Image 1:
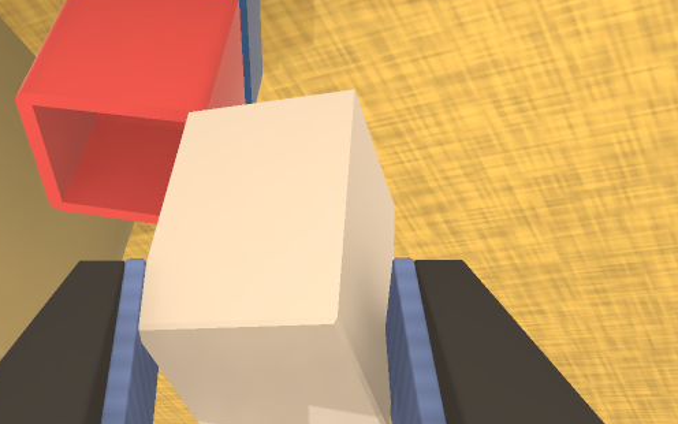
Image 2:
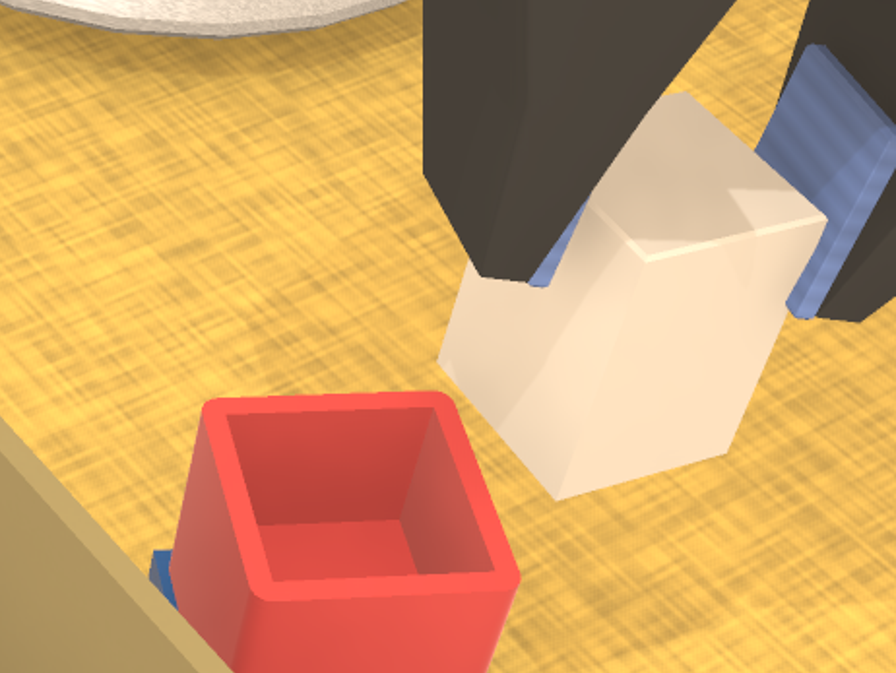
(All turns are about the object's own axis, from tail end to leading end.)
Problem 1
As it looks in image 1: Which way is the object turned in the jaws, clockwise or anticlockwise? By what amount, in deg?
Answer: 17° anticlockwise
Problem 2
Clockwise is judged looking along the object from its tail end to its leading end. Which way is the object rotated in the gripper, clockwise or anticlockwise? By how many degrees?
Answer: 17° anticlockwise
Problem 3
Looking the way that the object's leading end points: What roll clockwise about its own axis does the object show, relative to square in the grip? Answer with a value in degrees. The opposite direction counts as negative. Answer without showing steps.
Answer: -17
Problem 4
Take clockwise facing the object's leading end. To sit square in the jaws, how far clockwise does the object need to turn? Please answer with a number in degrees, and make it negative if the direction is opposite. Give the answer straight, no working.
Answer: -17
